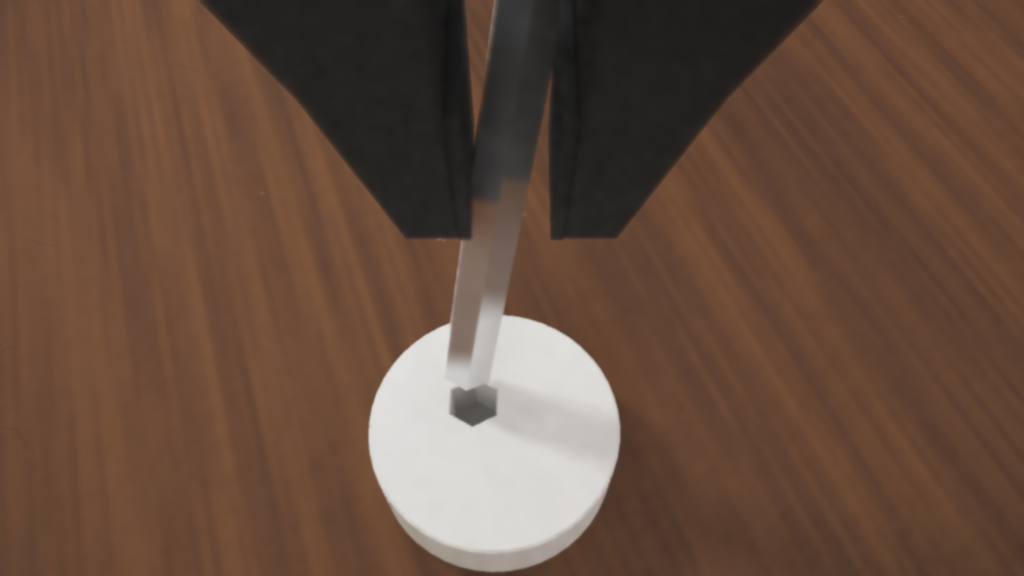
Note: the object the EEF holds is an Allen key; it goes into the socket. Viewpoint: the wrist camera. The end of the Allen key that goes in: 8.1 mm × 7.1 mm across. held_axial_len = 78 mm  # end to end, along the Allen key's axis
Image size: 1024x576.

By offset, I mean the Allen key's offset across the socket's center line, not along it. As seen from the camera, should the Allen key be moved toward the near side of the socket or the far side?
near
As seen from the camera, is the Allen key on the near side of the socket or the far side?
far
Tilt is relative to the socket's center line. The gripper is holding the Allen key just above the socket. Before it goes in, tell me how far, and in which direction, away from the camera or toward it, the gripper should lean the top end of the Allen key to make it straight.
14 degrees, toward the camera
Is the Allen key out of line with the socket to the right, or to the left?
left
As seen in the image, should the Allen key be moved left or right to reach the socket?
Right
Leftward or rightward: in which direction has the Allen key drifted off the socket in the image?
Leftward
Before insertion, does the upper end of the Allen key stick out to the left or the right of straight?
right
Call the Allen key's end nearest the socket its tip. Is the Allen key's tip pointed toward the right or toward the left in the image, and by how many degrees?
Toward the left, 10°
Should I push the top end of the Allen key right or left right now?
Left
